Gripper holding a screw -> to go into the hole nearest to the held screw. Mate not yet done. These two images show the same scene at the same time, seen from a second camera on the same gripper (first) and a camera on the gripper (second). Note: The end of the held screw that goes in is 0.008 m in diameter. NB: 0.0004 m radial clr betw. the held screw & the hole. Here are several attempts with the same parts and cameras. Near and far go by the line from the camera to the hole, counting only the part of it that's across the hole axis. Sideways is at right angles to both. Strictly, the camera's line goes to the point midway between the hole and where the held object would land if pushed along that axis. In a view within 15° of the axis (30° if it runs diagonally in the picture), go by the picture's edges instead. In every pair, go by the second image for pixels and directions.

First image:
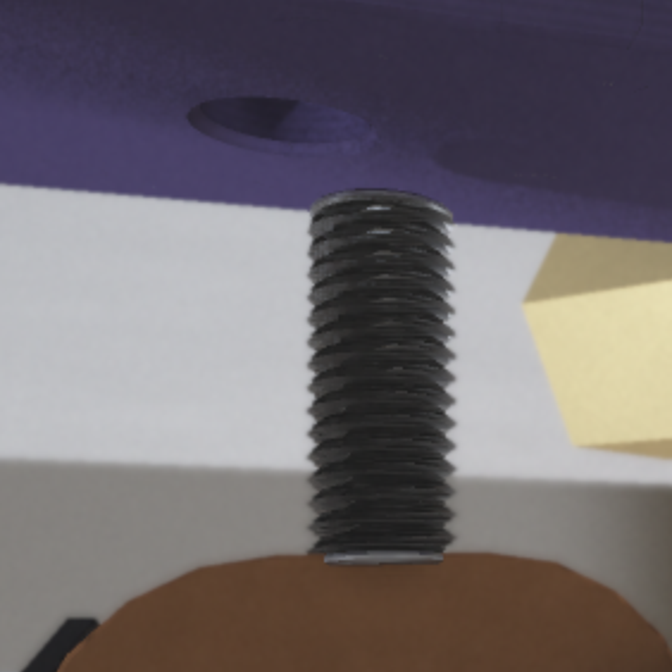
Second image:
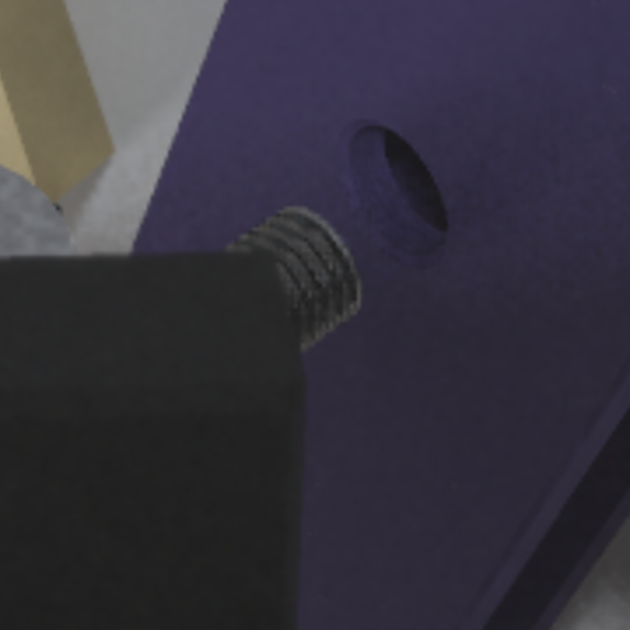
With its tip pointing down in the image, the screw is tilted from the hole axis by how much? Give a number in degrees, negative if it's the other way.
-4
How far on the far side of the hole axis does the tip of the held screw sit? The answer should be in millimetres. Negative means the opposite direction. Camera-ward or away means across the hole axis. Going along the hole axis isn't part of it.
5
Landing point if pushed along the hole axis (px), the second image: (364, 235)

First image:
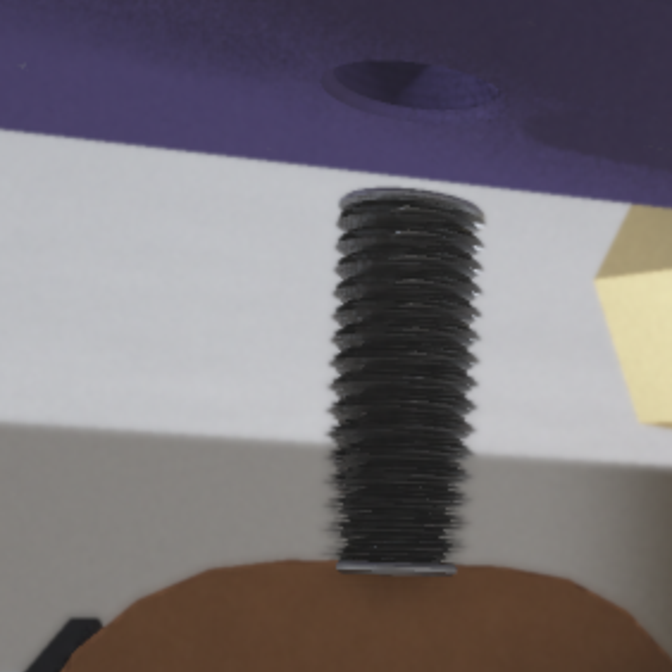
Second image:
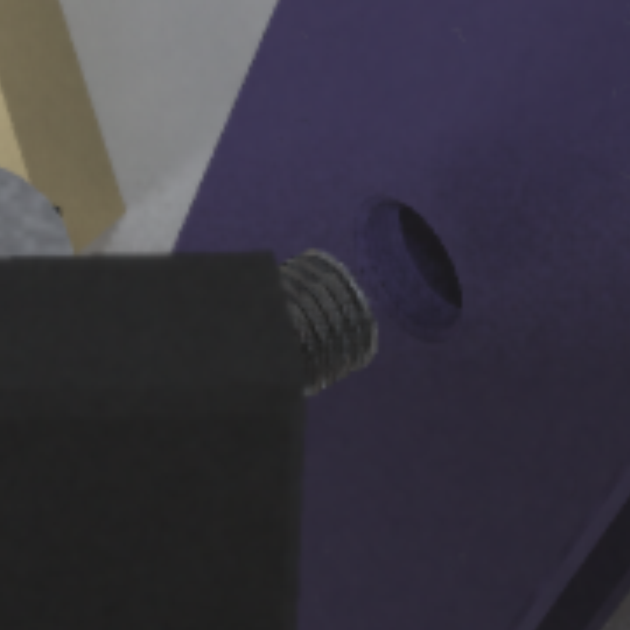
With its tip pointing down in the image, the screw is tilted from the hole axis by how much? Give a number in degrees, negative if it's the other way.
0
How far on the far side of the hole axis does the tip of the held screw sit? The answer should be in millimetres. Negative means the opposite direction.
0
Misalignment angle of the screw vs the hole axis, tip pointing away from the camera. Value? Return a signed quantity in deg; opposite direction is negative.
0
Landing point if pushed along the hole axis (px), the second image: (405, 269)

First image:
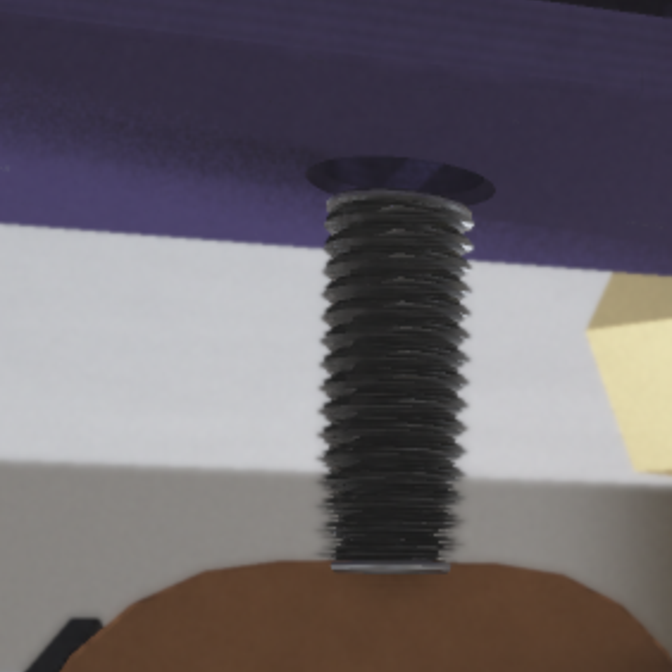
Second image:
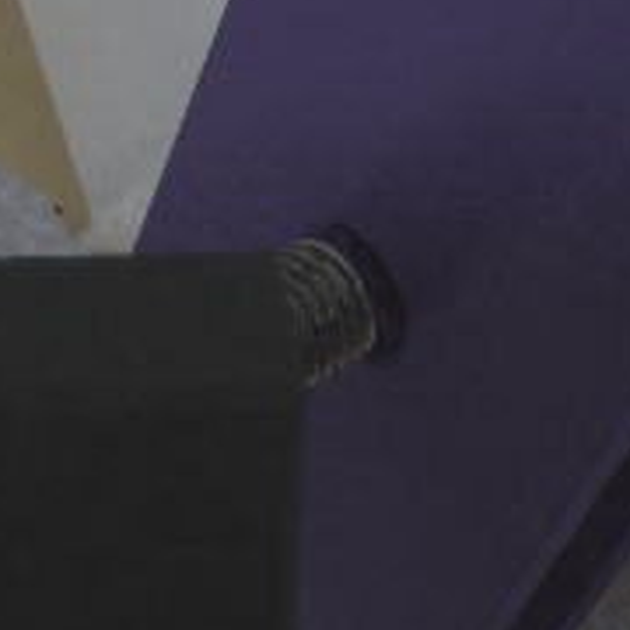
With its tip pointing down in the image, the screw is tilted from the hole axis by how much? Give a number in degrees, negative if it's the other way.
0
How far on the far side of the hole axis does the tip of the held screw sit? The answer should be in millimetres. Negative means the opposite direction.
0
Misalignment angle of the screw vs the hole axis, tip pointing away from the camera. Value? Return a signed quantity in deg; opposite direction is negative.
0
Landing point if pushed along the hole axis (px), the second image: (349, 287)

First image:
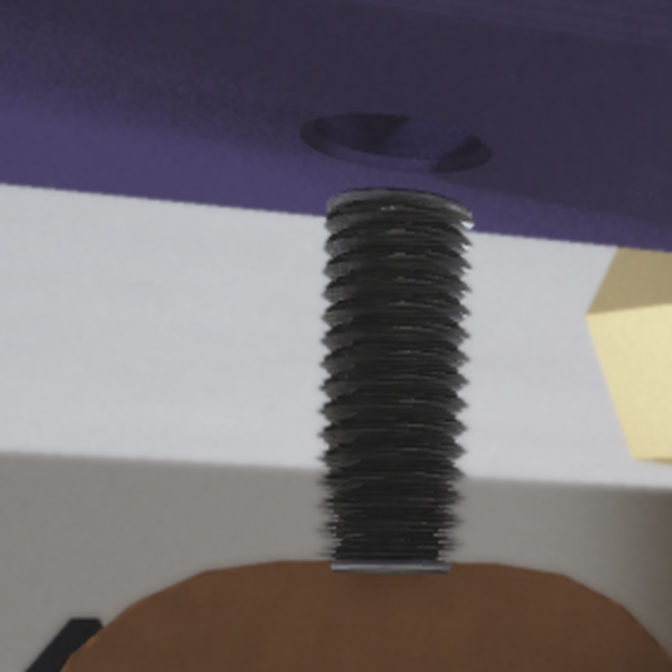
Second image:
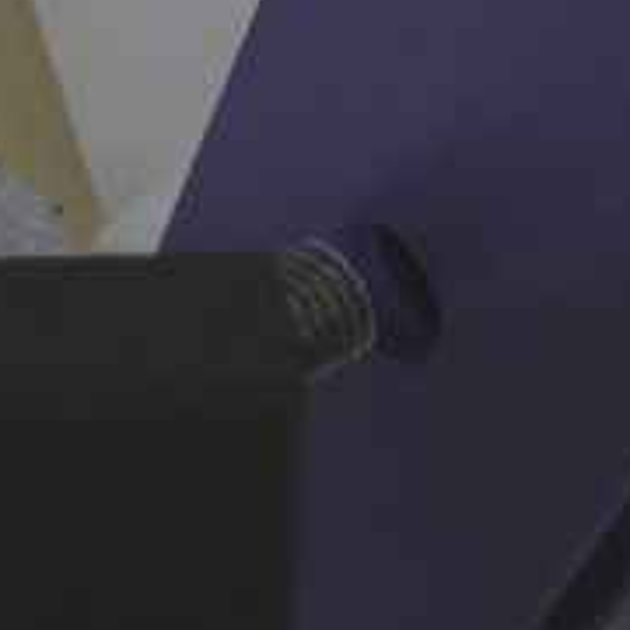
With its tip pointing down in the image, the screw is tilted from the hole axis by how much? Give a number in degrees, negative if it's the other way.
-1
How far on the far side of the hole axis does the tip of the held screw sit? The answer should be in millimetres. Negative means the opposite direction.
1
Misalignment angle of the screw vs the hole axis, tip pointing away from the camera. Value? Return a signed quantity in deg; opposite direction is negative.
-1
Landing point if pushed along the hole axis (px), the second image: (368, 276)

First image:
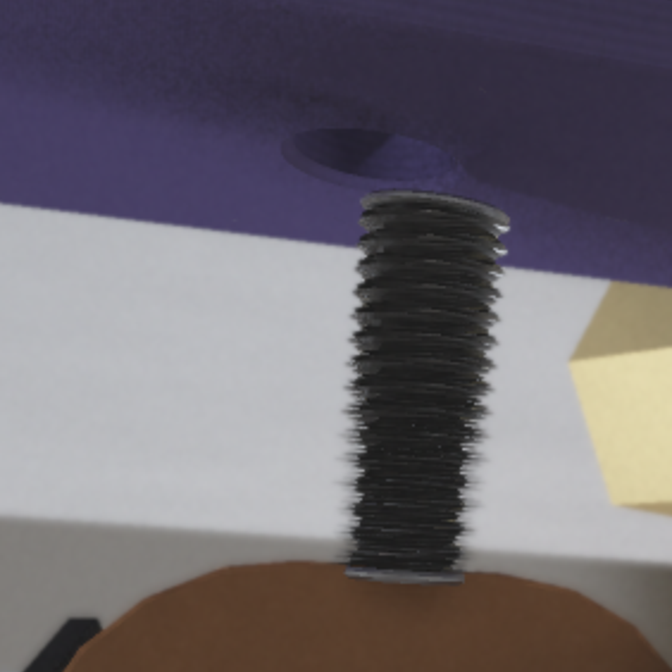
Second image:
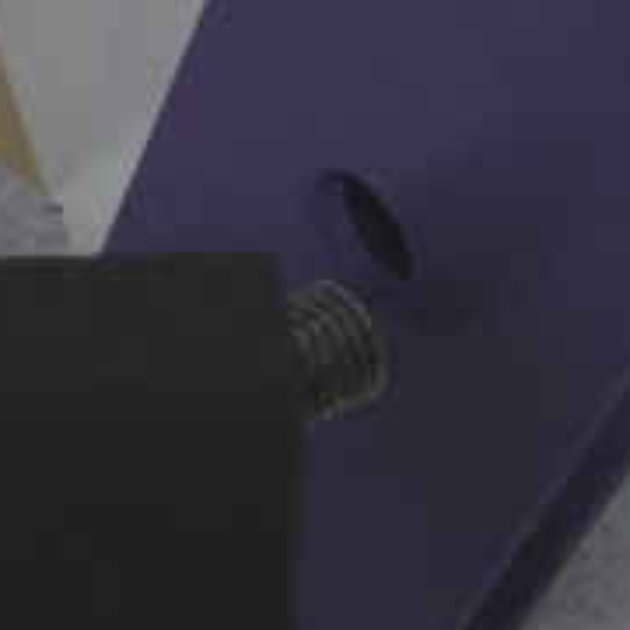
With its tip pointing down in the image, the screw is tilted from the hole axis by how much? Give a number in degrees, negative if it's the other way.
7
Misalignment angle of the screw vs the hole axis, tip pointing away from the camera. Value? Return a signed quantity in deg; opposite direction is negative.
-2
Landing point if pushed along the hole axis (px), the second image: (379, 316)
